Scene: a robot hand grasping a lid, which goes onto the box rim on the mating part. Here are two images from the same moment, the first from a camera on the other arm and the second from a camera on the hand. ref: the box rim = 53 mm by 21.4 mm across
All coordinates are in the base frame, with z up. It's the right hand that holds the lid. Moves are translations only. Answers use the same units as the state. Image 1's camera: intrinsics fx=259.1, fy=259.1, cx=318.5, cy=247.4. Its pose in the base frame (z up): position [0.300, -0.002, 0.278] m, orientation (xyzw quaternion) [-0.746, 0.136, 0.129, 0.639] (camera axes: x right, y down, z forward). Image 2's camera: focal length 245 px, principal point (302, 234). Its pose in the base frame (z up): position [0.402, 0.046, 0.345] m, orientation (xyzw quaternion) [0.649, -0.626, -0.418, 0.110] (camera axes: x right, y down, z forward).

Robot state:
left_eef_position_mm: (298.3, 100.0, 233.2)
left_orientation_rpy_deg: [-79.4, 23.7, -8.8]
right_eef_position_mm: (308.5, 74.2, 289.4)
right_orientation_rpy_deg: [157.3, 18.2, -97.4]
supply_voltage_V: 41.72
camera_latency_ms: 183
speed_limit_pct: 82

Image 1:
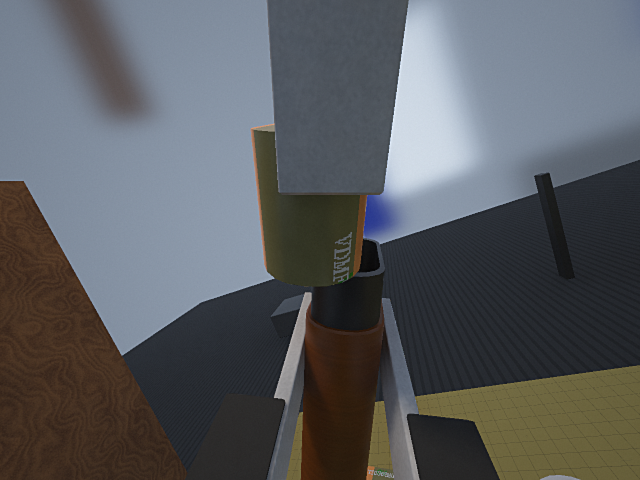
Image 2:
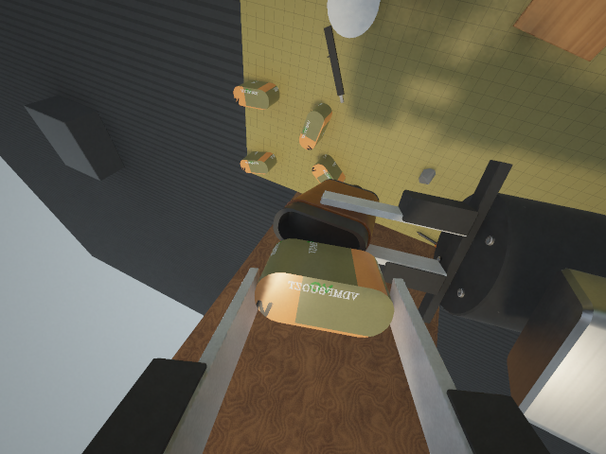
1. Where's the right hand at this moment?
(308.5, 74.2, 289.4)
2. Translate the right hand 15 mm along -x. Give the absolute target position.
(293.5, 74.2, 289.4)
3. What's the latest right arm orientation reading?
[157.3, 18.2, -97.4]
